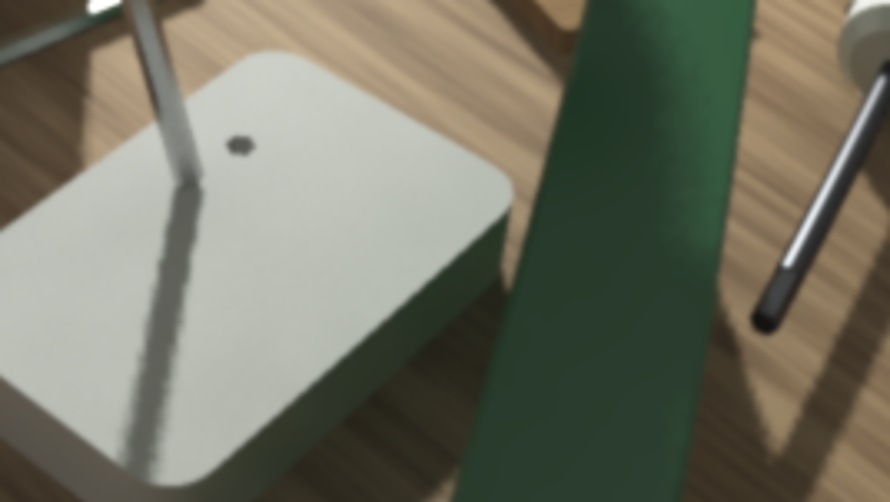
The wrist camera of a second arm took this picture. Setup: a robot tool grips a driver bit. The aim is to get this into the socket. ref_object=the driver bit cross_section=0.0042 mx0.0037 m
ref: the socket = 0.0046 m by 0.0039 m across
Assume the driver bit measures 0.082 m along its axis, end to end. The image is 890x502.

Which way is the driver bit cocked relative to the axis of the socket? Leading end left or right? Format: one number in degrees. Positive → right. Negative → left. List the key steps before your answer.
Leading end at x=189, y=179
30 mm back along its center line: x=142, y=15
If it were straight, that would be at x=187, y=6
The difference has a component of 44.9 px left
At about 7.92 px/mm, that's 44.9 / 7.92 = 5.7 mm
Its tail end leans asin(5.7 / 30) = 11° that way, so its leading end points right
Answer: 11
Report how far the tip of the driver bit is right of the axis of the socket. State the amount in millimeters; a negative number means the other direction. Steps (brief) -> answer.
Leading end at x=189, y=179, socket at x=240, y=145
Gap along the axis ≈ 0.5 mm
Pushed straight in, it lands at x=189, y=182
Its miss has a component of 51.0 px left
Scale that way ≈ 7.2 px/mm
Offset = 51.0 / 7.2 = 7.1 mm
Answer: -7.1
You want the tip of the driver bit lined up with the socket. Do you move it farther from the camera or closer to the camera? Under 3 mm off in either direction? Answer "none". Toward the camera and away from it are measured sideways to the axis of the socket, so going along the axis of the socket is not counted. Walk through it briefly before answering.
Leading end at x=189, y=179, socket at x=240, y=145
Gap along the axis ≈ 0.5 mm
Pushed straight in, it lands at x=189, y=182
Its miss has a component of 37.0 px closer to the camera
Scale that way ≈ 4.89 px/mm
Offset = 37.0 / 4.89 = 7.6 mm
Answer: farther
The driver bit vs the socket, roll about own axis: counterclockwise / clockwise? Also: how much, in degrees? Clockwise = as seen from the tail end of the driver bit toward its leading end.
Can't tell exactly from this view: somewhere between 5 degrees counterclockwise and 43 degrees counterclockwise. I'd look again from closer, or from another side.
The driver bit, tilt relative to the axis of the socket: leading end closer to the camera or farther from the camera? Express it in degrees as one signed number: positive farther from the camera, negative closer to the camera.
2
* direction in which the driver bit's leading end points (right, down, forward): [0.23, 0.68, 0.70]
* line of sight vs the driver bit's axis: 46 degrees
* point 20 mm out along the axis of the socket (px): x=242, y=34
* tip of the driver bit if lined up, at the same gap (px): x=240, y=142
